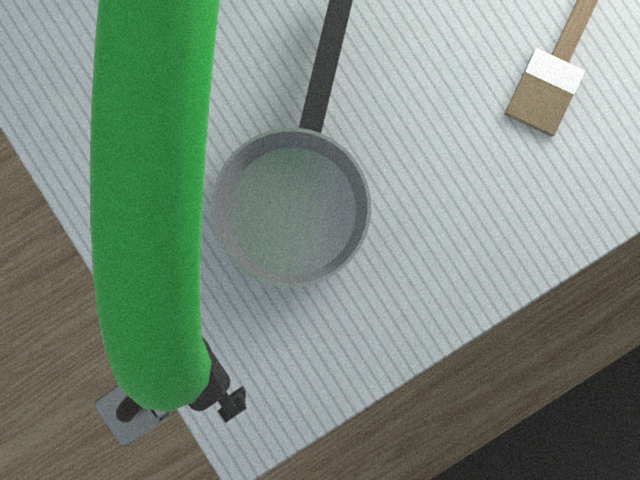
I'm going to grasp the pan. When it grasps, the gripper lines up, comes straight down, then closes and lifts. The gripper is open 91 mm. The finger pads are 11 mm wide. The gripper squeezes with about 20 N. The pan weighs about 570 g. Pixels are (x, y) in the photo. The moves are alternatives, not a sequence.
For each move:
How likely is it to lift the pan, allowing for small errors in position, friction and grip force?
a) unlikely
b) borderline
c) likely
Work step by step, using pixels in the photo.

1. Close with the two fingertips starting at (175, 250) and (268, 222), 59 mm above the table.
Way in: clear.
Between the pads: nothing. They close 9 mm short of it.
Answer: a

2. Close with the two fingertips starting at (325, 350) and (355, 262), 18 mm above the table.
Way in: a finger hits the pan at (354, 254).
Answer: a
